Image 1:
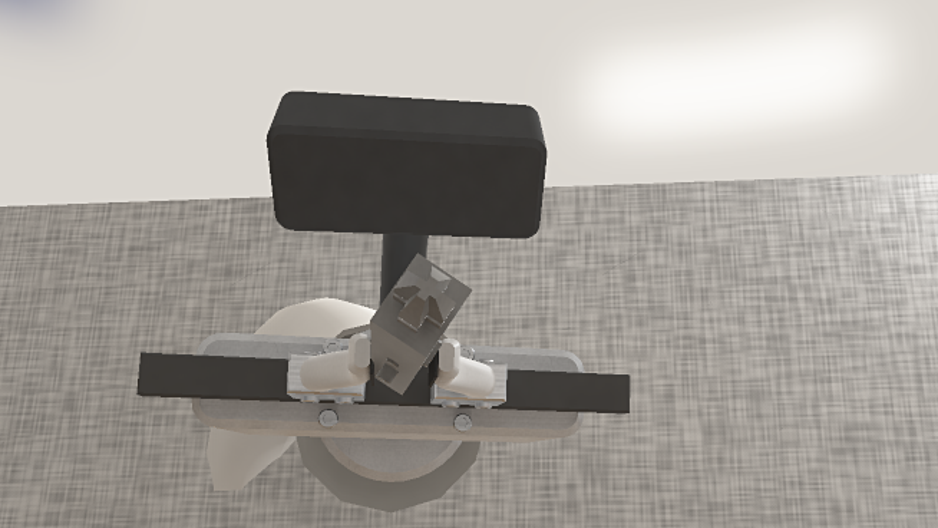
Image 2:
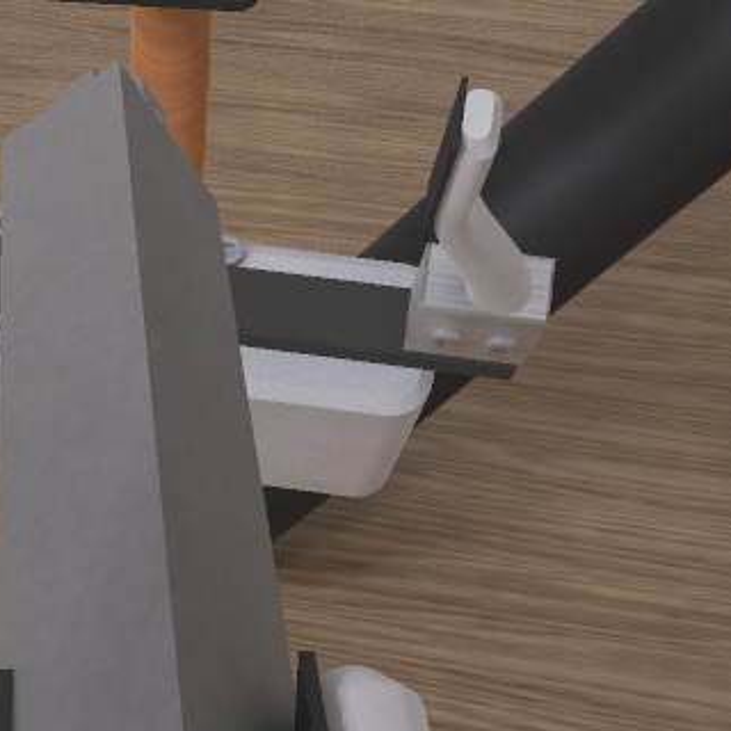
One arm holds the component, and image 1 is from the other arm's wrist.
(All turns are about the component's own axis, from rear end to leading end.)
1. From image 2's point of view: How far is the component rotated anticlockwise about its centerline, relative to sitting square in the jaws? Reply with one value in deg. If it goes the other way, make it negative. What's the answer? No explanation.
31
